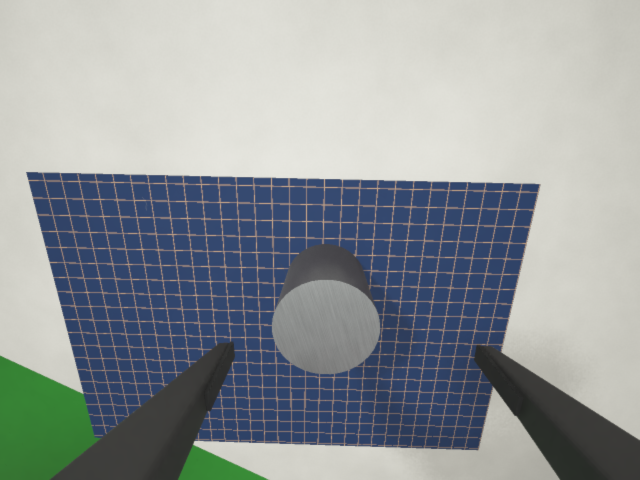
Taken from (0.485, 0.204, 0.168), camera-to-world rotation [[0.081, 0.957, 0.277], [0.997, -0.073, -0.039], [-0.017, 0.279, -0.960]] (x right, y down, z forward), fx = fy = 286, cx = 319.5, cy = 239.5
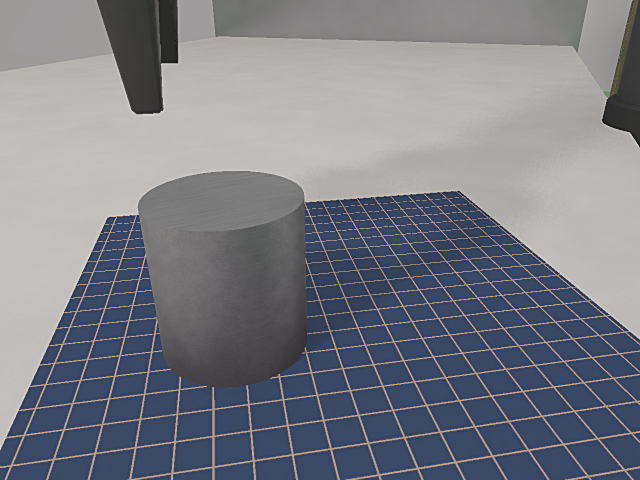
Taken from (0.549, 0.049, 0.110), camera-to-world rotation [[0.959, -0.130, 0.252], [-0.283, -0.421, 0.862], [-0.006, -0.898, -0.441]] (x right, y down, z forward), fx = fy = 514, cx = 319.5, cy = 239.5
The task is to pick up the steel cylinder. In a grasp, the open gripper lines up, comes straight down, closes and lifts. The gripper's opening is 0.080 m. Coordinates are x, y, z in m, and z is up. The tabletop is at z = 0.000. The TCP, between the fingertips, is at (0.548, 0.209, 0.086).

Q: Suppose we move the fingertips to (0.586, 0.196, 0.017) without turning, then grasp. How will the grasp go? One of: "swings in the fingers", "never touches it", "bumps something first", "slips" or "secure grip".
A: slips

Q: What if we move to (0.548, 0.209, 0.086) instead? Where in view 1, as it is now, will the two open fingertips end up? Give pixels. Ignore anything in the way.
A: (234, 349) and (475, 352)

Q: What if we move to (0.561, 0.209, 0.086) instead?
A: (240, 379) and (472, 383)

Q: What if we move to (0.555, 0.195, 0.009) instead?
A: (252, 277) and (385, 278)

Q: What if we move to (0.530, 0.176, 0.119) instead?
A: (22, 383) and (397, 388)

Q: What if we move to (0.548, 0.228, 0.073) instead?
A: (296, 323) and (510, 325)

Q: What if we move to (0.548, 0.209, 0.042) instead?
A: (262, 290) and (428, 292)
